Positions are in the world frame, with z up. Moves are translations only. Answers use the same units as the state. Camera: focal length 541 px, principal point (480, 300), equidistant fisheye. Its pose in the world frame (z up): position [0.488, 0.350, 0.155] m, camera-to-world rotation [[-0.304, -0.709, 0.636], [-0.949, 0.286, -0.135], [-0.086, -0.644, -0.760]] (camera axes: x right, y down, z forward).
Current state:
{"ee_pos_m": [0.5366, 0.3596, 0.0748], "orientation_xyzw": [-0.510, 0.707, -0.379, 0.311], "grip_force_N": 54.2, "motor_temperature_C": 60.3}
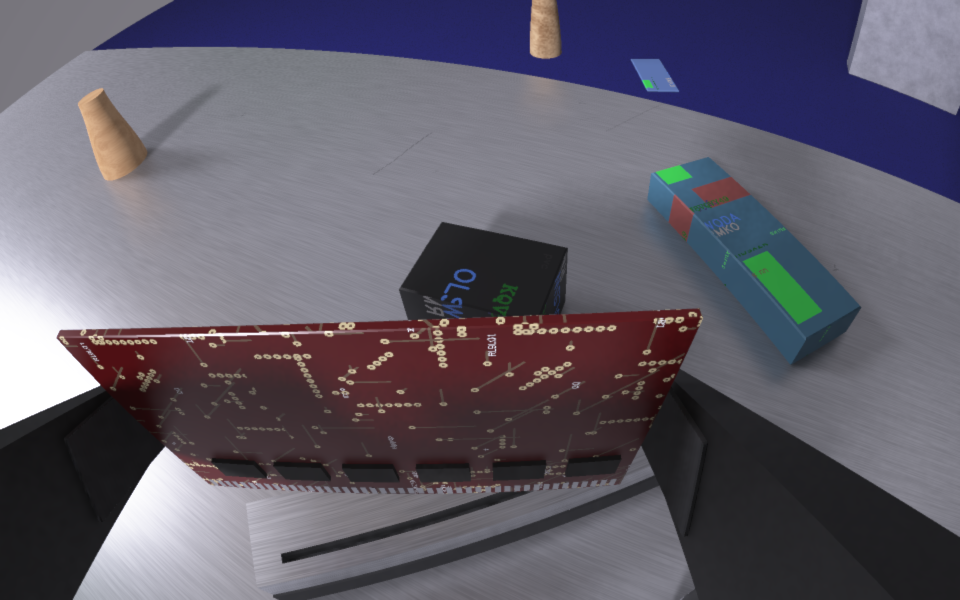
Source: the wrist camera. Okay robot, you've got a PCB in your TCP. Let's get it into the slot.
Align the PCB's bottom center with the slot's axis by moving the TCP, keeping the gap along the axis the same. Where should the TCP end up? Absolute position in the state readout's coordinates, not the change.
[0.5371, 0.3521, 0.0748]
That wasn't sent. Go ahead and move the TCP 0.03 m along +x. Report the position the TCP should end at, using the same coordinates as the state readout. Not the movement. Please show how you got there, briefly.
Now at [0.5366, 0.3596, 0.0748]
Move by [0.0300, 0.0000, 0.0000]
x: 0.5366 + 0.0300 = 0.5666
y: 0.3596 + 0.0000 = 0.3596
z: 0.0748 + 0.0000 = 0.0748
=> [0.5666, 0.3596, 0.0748]
